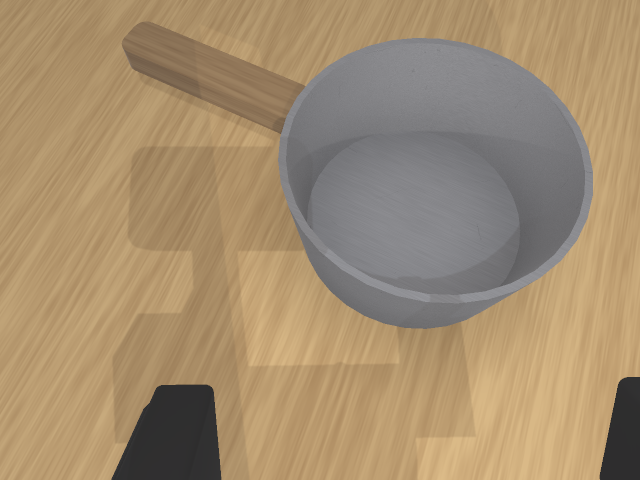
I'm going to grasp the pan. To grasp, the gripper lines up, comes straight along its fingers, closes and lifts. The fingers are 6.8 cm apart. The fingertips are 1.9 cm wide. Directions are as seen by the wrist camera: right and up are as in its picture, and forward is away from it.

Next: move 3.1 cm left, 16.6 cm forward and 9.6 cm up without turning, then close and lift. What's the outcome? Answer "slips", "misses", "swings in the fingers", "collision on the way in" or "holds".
swings in the fingers

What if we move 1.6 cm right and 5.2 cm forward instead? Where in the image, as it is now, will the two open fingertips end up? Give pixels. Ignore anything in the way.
[315, 367] and [568, 363]

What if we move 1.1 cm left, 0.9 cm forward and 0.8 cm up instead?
[171, 378] and [526, 372]

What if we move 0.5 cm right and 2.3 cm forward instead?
[261, 398] and [574, 393]

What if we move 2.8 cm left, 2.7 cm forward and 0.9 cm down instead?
[117, 432] and [421, 427]

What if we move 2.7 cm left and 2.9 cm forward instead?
[124, 391] and [424, 386]
